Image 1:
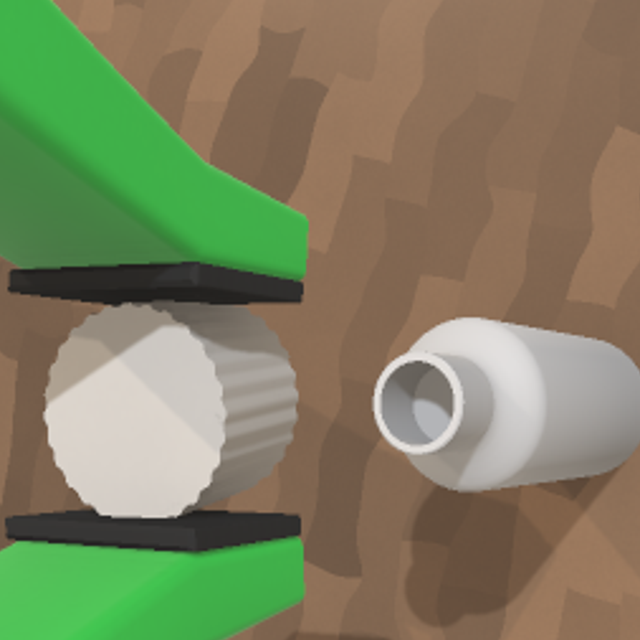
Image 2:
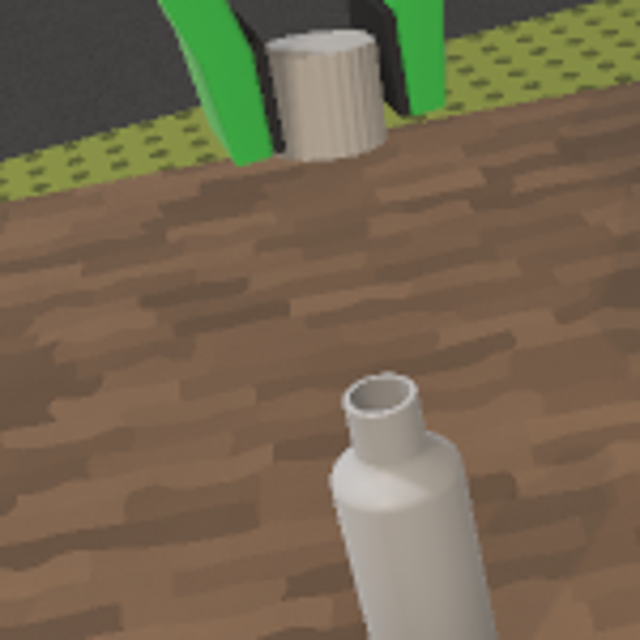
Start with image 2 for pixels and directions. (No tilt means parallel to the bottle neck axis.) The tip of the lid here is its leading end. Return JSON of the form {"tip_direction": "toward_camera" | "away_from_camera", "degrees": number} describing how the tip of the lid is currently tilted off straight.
{"tip_direction": "toward_camera", "degrees": 8.8}
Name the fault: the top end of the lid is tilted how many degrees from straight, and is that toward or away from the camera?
8.8 degrees away from the camera
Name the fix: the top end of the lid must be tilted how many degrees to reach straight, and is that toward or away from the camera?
8.8 degrees toward the camera
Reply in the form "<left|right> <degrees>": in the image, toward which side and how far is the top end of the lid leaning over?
right 3.9
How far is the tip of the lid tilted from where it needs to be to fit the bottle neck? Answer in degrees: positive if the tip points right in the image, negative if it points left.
-3.9°
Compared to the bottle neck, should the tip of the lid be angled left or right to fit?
Right.
